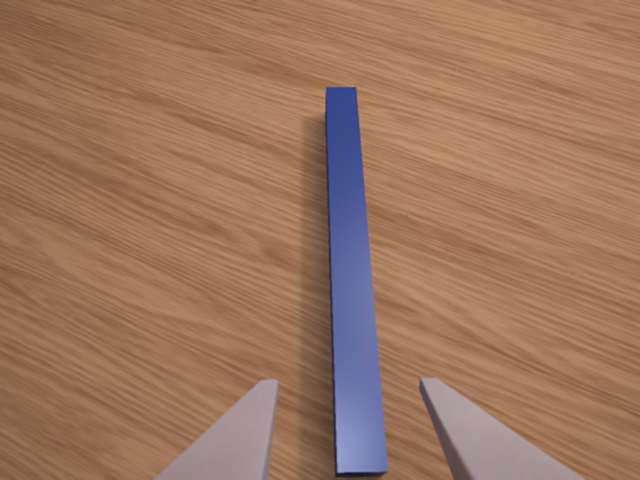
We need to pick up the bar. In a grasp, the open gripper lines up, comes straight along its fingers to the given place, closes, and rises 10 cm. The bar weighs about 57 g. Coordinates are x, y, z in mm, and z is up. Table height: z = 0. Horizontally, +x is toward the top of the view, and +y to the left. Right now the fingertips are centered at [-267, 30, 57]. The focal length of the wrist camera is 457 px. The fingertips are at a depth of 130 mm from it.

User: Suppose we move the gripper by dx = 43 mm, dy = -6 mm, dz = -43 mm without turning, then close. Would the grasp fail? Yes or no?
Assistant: No
